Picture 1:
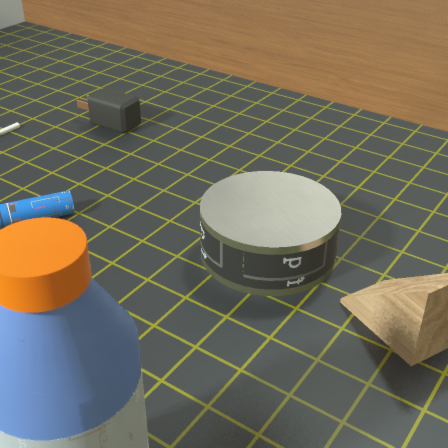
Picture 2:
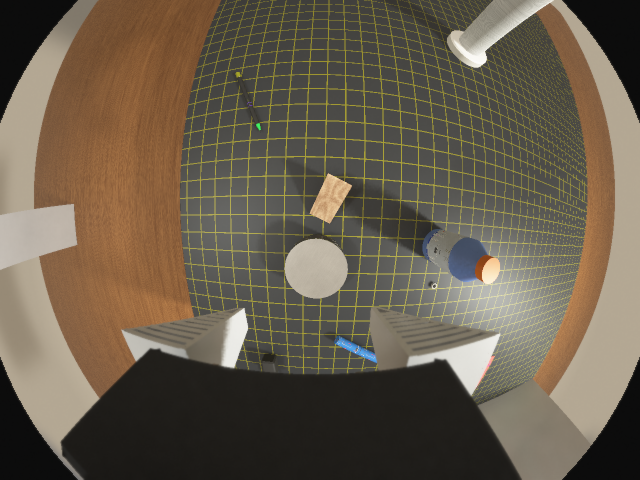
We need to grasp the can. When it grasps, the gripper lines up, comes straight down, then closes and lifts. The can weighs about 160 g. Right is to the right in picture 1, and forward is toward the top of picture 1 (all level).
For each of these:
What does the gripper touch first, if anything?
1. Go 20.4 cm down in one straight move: The can
